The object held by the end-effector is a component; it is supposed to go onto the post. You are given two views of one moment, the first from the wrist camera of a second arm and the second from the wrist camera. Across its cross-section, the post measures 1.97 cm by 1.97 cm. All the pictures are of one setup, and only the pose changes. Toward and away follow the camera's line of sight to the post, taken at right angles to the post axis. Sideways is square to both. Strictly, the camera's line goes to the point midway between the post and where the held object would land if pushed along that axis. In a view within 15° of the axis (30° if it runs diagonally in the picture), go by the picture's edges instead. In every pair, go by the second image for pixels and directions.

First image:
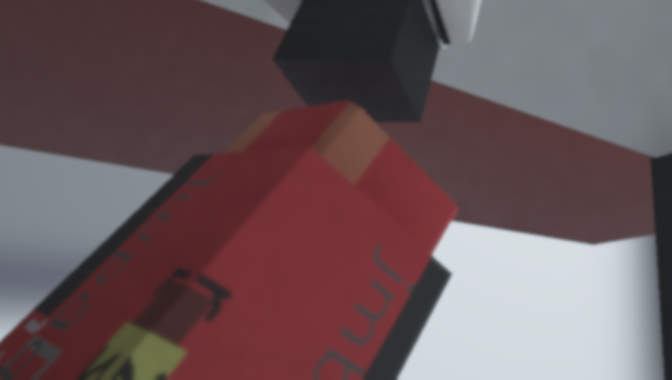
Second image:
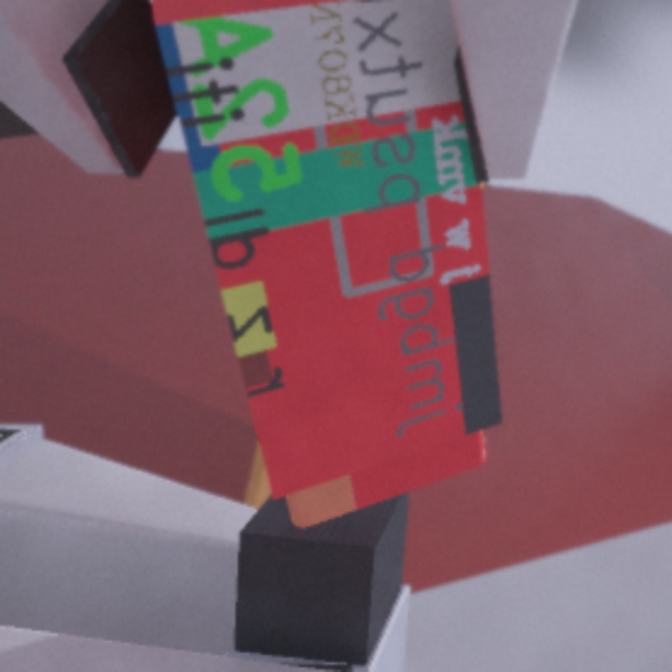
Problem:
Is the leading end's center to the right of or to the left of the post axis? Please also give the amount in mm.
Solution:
5.7 mm right
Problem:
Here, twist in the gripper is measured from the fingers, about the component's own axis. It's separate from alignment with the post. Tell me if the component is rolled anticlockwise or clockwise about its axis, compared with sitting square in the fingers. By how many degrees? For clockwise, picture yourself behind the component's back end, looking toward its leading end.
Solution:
29.2° anticlockwise
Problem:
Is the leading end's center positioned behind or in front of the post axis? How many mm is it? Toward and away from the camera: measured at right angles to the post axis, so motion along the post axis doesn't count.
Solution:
1.4 mm behind
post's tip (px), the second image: (330, 505)

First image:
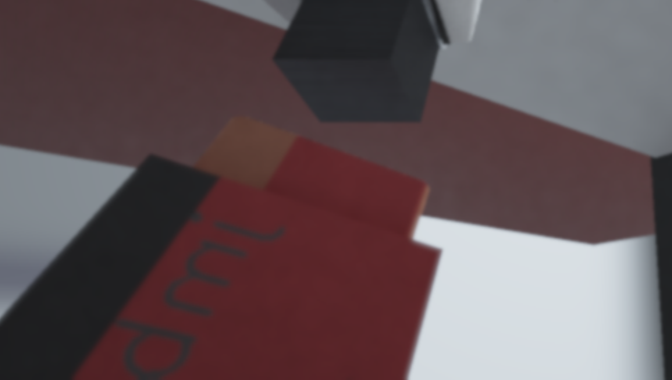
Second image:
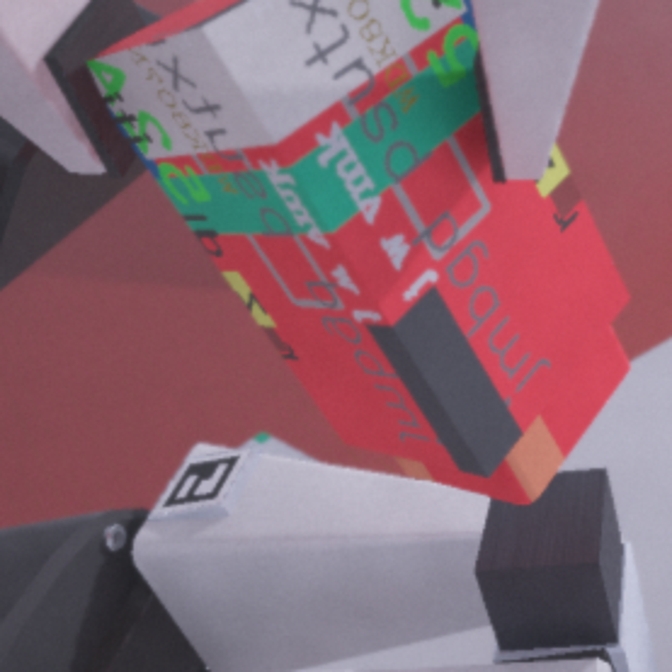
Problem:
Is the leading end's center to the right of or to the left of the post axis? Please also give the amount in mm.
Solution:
0.2 mm right
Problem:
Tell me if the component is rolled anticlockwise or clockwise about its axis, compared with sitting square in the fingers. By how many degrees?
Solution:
30.6° clockwise
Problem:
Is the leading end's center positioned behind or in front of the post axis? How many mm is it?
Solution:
0.5 mm behind
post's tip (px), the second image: (543, 516)

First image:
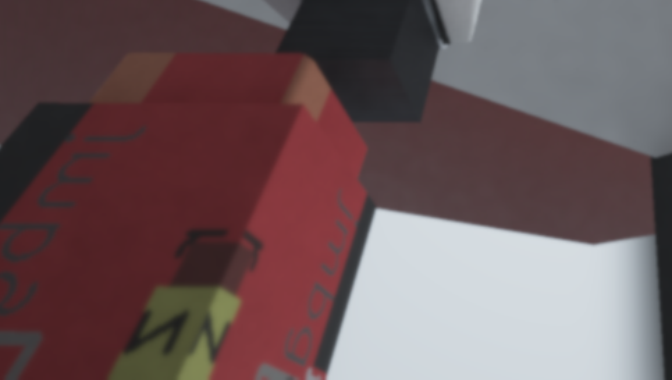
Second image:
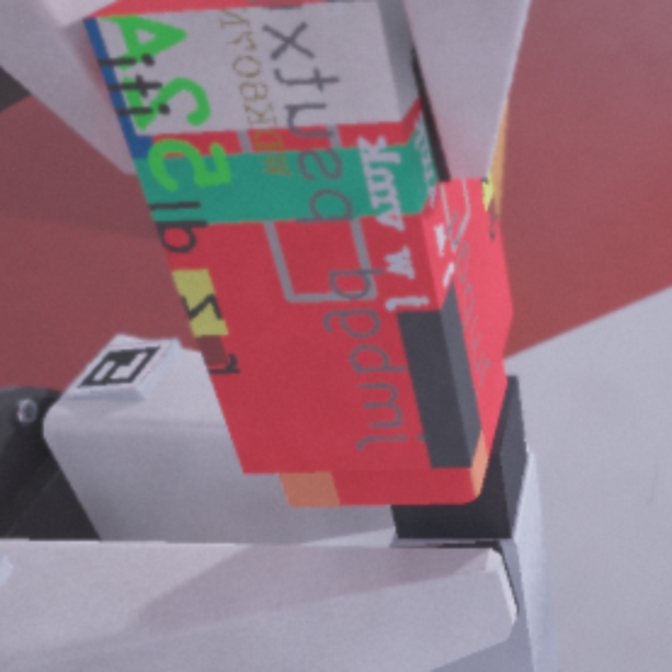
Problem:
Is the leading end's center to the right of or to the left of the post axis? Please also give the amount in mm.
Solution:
7.9 mm left
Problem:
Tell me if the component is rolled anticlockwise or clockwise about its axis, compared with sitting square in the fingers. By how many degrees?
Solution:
0.0°
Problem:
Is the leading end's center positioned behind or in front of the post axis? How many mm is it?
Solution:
10.2 mm in front
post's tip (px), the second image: (452, 411)

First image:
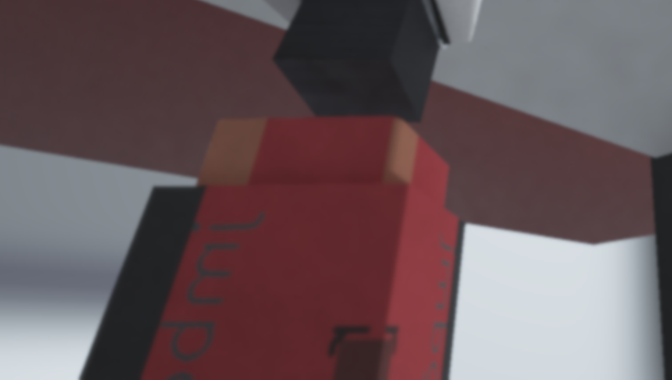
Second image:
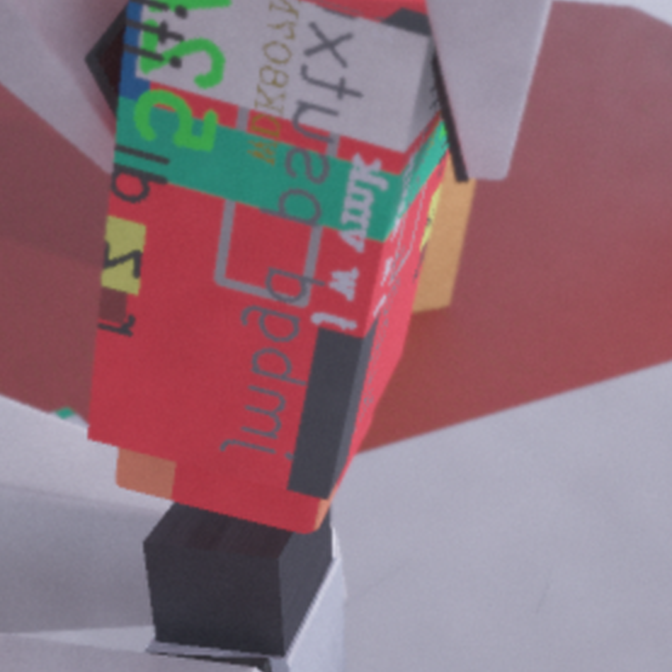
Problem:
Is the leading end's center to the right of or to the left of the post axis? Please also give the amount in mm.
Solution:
2.4 mm right
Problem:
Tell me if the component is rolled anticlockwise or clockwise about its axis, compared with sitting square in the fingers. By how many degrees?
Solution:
0.4° anticlockwise
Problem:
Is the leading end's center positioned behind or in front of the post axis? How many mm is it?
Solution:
0.4 mm behind
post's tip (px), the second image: (241, 502)

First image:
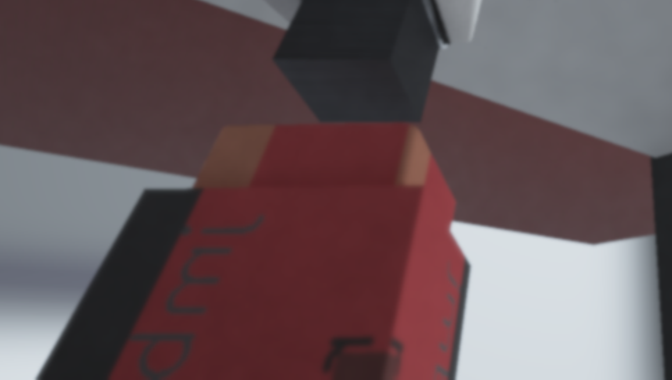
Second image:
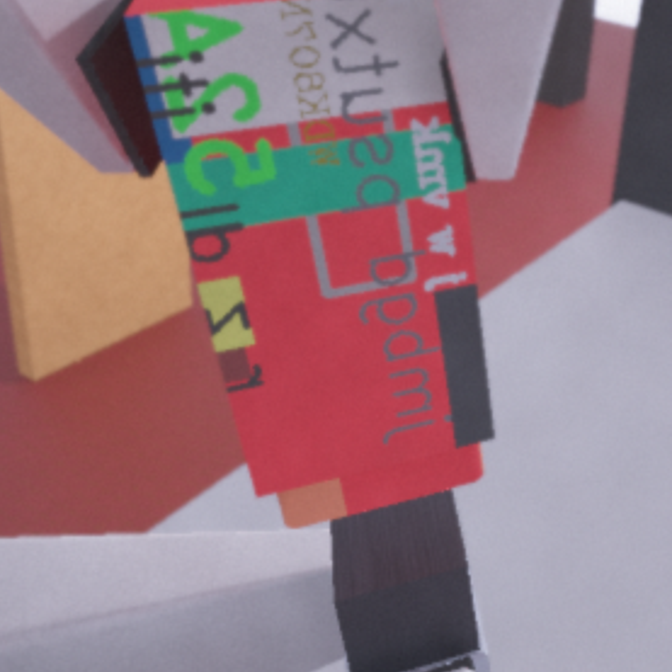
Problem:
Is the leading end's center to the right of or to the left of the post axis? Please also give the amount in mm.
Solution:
0.0 mm
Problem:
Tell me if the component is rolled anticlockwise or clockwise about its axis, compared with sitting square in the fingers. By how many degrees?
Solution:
21.2° anticlockwise
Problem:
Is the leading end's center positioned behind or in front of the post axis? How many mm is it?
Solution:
4.6 mm behind
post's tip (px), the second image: (396, 534)
